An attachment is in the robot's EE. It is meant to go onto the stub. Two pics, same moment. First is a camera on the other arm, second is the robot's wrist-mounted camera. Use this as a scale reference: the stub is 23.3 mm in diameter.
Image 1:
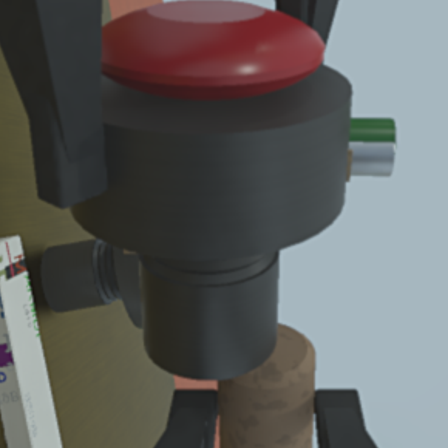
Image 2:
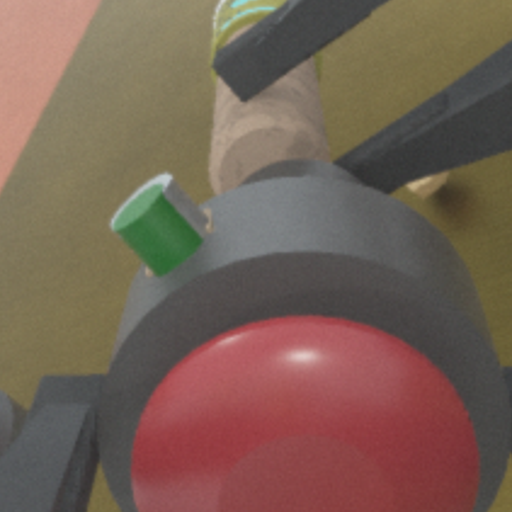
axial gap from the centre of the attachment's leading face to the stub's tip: 0.6 mm
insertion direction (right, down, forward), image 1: [0.00, 0.91, 0.42]
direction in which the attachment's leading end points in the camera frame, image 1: [-0.02, 0.92, 0.40]
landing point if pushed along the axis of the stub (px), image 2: (300, 231)
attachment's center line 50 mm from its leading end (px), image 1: (208, 138)
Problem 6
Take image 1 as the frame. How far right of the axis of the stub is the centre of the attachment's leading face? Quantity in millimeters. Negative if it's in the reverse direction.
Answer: -12.8
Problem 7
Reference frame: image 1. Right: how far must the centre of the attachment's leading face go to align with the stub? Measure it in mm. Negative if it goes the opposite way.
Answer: 12.8
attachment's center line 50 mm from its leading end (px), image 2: (303, 386)
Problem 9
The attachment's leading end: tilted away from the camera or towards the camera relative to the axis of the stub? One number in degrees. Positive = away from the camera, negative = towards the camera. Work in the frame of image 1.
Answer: -1
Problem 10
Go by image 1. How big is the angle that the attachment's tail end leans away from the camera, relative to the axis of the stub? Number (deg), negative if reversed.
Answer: 1
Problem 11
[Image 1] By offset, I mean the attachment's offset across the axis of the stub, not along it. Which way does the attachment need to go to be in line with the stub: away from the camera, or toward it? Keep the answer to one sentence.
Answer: It needs to go toward the camera.
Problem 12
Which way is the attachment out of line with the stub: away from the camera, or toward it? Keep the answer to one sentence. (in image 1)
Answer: It is out of line away from the camera.
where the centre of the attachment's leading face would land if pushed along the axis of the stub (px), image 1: (210, 339)
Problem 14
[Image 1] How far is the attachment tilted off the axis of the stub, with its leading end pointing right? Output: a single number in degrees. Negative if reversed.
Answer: -1
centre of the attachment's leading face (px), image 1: (210, 337)
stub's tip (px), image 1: (265, 347)
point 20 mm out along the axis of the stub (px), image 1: (265, 274)
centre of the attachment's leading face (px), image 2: (301, 232)
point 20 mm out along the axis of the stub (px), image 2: (271, 222)
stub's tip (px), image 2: (270, 174)
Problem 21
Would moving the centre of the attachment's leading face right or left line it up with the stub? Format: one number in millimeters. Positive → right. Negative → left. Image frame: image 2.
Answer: -5.2
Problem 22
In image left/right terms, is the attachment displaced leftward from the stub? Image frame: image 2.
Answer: No
